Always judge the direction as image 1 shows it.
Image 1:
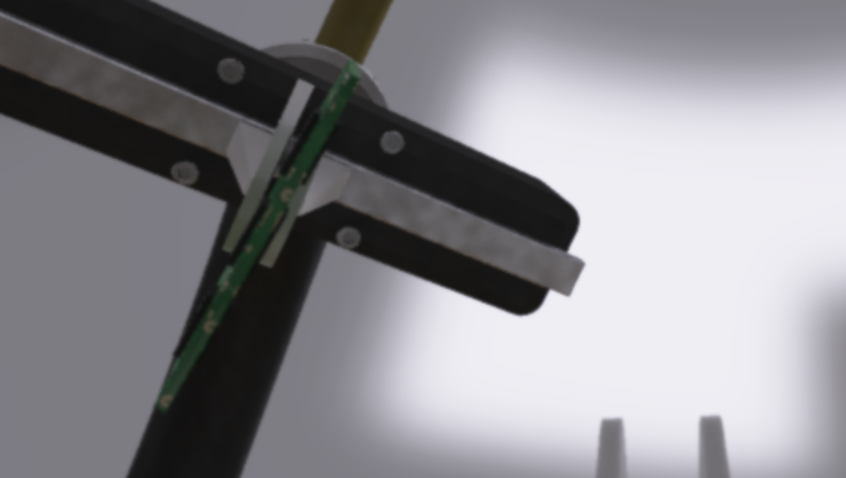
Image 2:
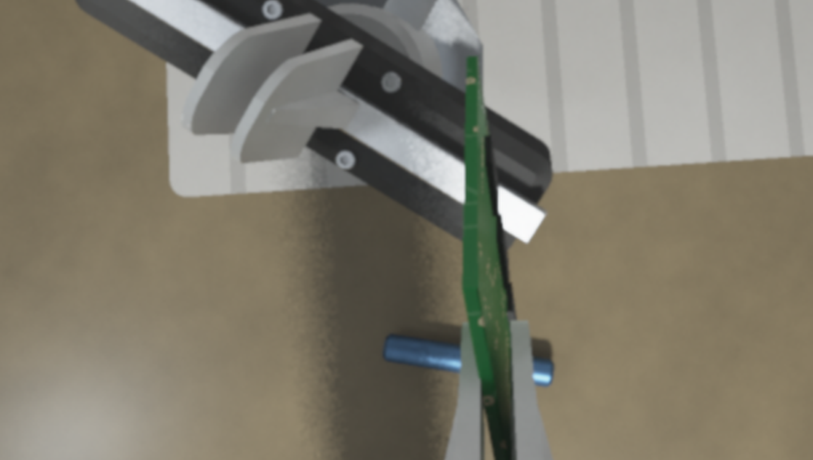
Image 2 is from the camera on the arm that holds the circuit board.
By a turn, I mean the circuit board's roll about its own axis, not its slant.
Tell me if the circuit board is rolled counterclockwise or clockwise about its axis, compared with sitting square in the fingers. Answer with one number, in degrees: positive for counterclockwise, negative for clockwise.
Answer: -5
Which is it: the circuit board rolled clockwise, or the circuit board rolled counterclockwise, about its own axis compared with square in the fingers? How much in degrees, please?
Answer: clockwise, 5 degrees
